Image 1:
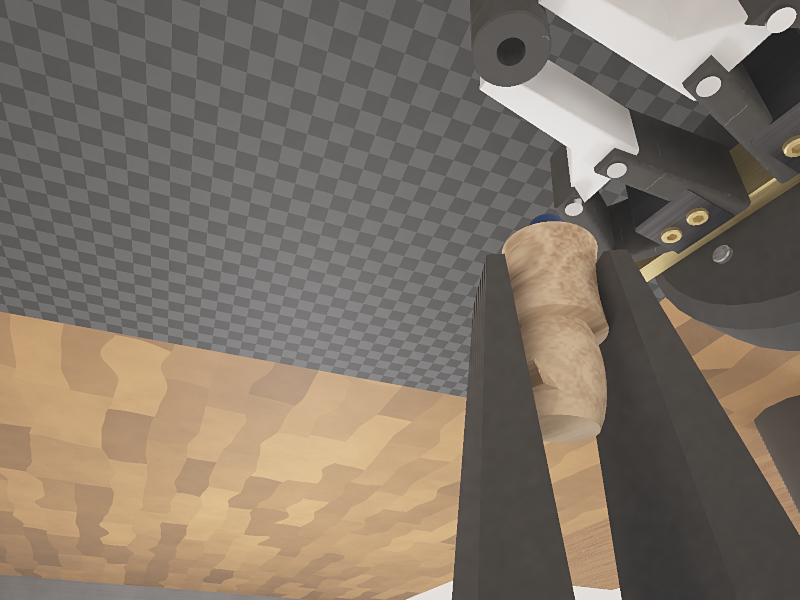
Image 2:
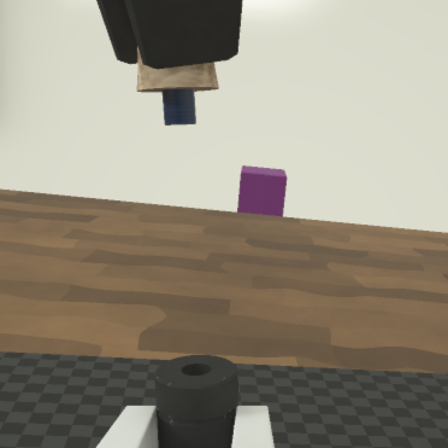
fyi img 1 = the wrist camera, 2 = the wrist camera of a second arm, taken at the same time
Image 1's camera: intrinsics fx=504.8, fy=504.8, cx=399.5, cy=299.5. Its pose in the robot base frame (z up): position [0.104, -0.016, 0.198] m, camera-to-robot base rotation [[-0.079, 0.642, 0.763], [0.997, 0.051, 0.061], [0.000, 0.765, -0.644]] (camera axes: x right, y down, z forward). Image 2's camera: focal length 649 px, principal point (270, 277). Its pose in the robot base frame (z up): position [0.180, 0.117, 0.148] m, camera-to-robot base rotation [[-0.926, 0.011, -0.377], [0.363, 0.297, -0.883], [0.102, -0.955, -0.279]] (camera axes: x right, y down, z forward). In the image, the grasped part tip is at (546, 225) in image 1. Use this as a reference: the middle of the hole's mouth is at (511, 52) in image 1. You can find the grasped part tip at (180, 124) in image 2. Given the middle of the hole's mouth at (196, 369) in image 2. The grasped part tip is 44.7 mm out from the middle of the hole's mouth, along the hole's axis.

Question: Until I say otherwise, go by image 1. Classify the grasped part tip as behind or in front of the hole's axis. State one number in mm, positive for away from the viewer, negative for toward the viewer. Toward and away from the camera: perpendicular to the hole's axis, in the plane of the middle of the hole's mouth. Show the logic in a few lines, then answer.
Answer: Image 1: tip at (546, 225), hole at (511, 52)
Image 2: tip at (180, 124), hole at (196, 369)
Let g be the gap along the axis, d the offset away from image 1's camera, and s the offset to the right in image 1
s ≈ 2.3 mm
In image 1 it looks 24.6 mm out along the axis: 0.49 g + 0.87 d - 0.02 s = 24.6
In image 2 it looks 39.8 mm out along the axis: 0.92 g - 0.23 d - 0.31 s = 39.8
Solving: g = 44.8 mm, d = 3.1 mm
Answer: +3.1
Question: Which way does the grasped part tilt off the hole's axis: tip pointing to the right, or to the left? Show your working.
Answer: Tip at (546, 225)
30 mm back along its center line: (559, 413)
If it were straight, that would be at (572, 412)
The difference has a component of 13.3 px to the left
At about 8.91 px/mm, that's 13.3 / 8.91 = 1.5 mm
Its rear end leans asin(1.5 / 30) = 3° that way, so its tip points to the right
Answer: right
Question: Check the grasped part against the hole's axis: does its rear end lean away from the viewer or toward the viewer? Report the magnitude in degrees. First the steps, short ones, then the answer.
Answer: Tip at (546, 225)
30 mm back along its center line: (559, 413)
If it were straight, that would be at (572, 412)
The difference has a component of 0.2 px away from the viewer
At about 3.38 px/mm, that's 0.2 / 3.38 = 0.1 mm
Its rear end leans asin(0.1 / 30) = 0° that way
Answer: 0 degrees
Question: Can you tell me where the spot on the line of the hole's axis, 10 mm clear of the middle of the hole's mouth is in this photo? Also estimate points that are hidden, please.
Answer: (514, 80)
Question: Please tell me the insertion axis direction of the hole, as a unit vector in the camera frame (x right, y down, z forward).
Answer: [0.07, -0.82, 0.58]
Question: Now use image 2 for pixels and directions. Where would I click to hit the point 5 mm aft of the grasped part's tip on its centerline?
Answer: (178, 93)
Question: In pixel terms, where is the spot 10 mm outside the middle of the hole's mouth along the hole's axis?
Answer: (194, 318)
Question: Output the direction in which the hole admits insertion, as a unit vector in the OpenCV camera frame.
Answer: [0.00, 0.97, 0.26]
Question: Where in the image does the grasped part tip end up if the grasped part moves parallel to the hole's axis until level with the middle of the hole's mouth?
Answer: (190, 377)
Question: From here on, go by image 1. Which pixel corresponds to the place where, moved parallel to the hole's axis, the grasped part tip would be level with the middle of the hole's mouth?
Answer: (524, 63)
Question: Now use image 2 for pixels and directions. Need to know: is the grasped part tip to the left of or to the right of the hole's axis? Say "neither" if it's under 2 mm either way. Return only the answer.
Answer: neither
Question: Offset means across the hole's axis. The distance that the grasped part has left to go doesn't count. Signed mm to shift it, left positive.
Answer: -1.2 mm
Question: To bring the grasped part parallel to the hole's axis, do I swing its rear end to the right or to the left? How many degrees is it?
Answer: right, 2 degrees
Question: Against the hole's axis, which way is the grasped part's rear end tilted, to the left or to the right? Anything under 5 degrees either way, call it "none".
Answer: none
